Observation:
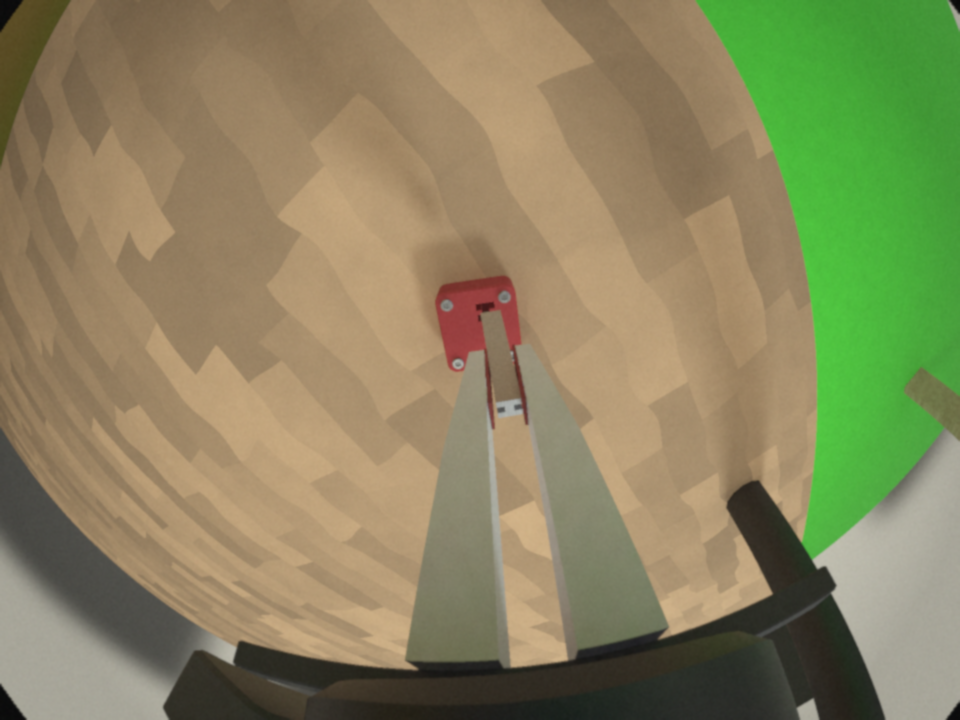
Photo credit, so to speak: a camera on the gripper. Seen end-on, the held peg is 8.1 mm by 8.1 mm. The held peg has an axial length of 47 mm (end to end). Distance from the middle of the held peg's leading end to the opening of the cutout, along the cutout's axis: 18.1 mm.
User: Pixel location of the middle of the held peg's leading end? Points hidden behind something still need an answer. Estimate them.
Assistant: (491,319)
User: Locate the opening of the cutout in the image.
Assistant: (485,311)
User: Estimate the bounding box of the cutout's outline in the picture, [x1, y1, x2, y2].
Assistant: [475, 301, 495, 321]
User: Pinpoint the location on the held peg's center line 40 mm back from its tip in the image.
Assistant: (506,391)
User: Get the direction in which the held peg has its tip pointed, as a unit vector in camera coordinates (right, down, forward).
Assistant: [-0.11, -0.68, 0.72]
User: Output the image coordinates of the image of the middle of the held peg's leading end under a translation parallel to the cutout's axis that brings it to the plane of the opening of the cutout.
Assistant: (489,305)
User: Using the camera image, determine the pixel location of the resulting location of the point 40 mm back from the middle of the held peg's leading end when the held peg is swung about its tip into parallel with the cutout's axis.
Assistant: (496,364)
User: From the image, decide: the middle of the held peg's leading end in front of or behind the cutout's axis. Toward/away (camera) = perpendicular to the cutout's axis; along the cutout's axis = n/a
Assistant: In front
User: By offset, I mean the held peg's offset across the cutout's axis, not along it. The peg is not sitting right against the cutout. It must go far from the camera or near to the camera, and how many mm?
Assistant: Far from the camera, by 2.9 mm.
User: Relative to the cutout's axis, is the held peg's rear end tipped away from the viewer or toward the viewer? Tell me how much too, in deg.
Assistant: Away, 17°
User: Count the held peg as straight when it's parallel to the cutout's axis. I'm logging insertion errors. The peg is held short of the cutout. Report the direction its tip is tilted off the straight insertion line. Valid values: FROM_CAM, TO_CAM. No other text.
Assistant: TO_CAM
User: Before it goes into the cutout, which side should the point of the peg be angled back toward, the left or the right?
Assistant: It should be angled back toward the right.
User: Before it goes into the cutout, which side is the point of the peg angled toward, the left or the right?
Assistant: It's angled toward the left.
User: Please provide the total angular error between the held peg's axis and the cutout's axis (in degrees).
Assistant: 17°
